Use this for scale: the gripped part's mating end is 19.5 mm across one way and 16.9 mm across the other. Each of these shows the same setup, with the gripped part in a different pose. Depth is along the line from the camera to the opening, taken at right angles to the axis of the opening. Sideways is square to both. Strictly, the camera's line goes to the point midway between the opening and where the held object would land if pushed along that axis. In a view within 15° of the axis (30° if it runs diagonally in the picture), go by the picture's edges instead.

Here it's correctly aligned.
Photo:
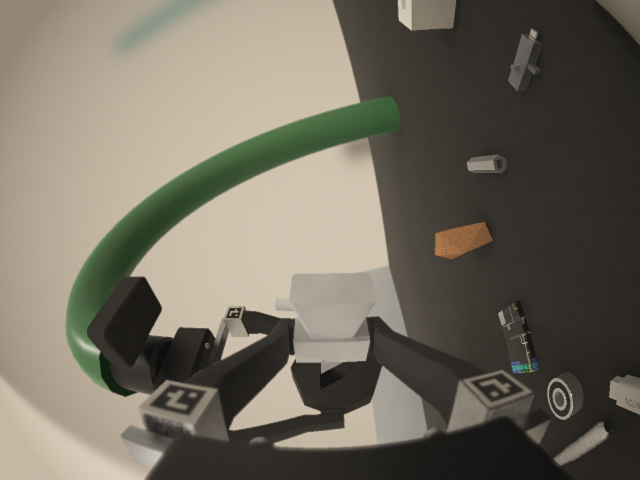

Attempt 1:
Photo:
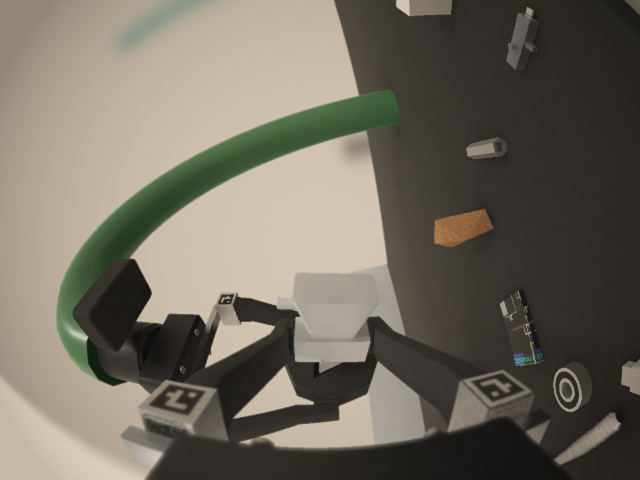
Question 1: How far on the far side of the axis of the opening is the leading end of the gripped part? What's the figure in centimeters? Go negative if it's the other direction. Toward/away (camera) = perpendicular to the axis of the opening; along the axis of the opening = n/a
-0.07
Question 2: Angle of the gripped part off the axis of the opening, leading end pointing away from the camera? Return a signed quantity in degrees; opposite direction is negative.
0
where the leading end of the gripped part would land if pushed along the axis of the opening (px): (328, 364)
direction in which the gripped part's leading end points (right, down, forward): [-0.03, 0.85, 0.52]

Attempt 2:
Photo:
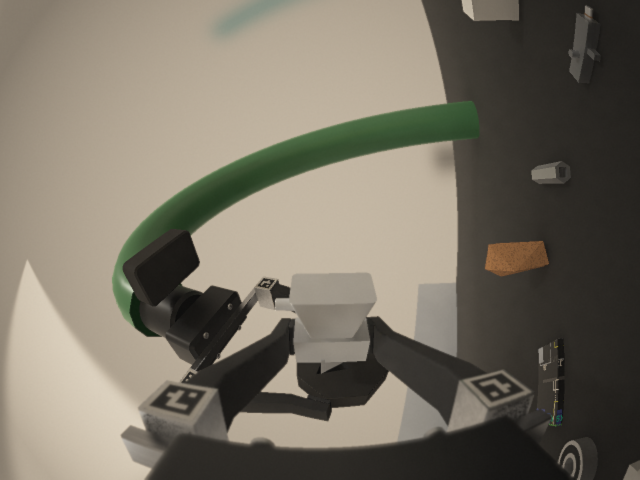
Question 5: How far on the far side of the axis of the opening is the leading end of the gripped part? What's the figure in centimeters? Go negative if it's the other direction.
-0.22
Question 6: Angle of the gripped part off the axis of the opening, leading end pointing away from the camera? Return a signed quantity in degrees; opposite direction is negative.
0
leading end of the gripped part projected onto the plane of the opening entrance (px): (330, 366)
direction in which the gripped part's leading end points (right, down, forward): [0.01, 0.85, 0.52]

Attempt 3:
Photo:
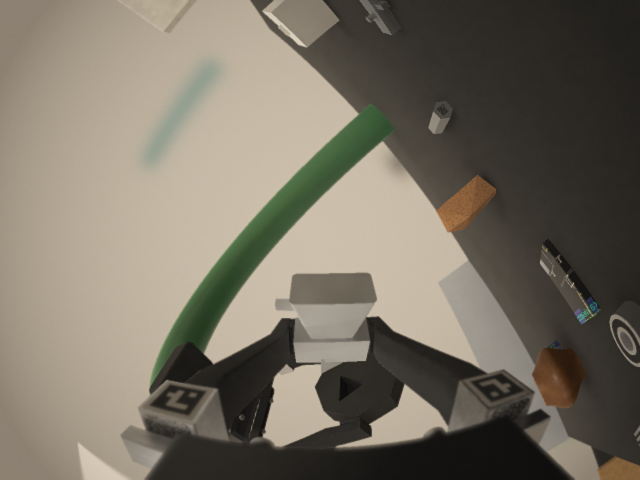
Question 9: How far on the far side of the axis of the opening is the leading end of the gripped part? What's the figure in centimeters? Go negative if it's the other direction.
0.23
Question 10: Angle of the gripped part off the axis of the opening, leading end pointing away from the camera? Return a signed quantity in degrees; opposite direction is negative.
22
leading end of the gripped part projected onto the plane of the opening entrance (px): (348, 383)
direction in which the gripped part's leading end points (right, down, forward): [0.01, 0.85, 0.52]

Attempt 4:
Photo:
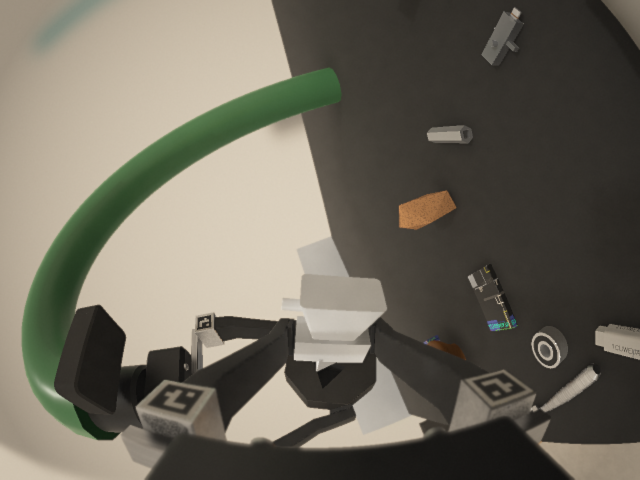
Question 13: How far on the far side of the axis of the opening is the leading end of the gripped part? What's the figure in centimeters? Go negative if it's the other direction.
0.44
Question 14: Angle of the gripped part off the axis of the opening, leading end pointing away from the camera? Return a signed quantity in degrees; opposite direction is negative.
-2
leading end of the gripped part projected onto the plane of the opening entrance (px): (325, 365)
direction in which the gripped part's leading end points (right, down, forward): [-0.11, 0.81, 0.57]

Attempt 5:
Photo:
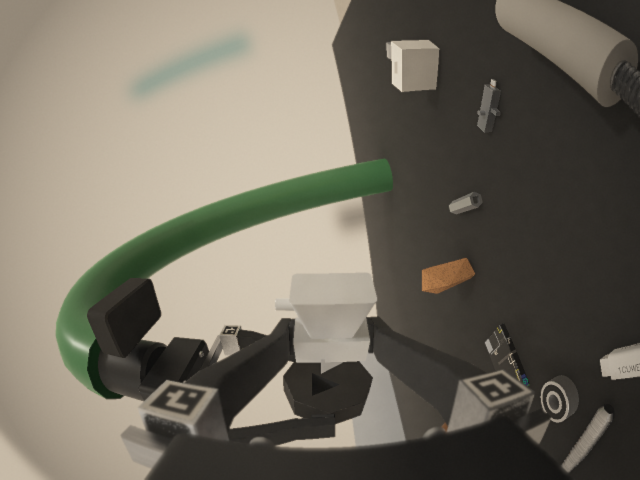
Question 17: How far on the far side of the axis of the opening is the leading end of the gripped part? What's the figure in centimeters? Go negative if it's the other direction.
-0.30
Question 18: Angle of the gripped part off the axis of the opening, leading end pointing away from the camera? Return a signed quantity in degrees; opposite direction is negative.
16
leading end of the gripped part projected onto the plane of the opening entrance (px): (327, 388)
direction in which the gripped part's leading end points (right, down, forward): [0.01, 0.85, 0.52]

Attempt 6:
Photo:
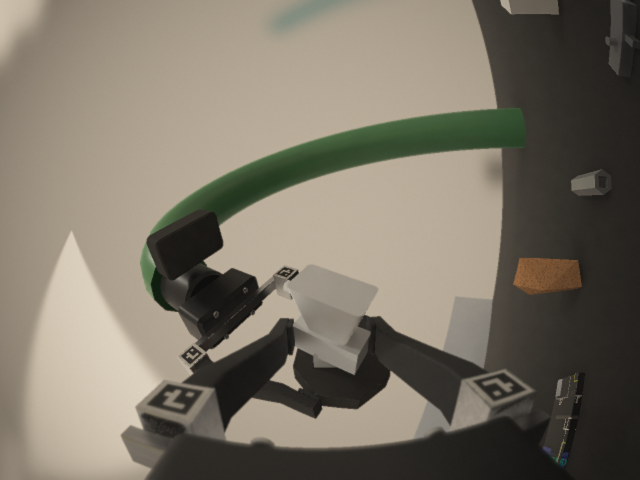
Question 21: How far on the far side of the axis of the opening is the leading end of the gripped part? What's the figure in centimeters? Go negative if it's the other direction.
-0.04
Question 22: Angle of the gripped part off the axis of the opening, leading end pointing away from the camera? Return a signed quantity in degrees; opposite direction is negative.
0
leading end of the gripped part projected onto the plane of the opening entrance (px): (330, 360)
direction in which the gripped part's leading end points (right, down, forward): [0.01, 0.85, 0.52]

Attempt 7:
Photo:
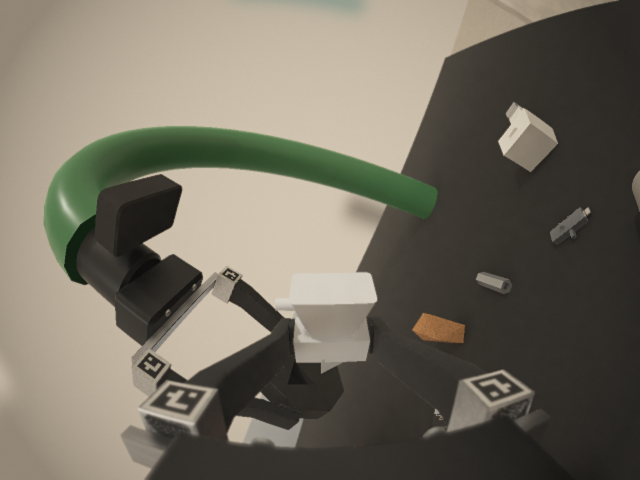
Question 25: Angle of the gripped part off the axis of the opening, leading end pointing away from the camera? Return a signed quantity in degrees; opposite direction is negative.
26
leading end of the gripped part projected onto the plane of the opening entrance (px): (306, 381)
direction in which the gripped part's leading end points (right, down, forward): [0.01, 0.85, 0.52]
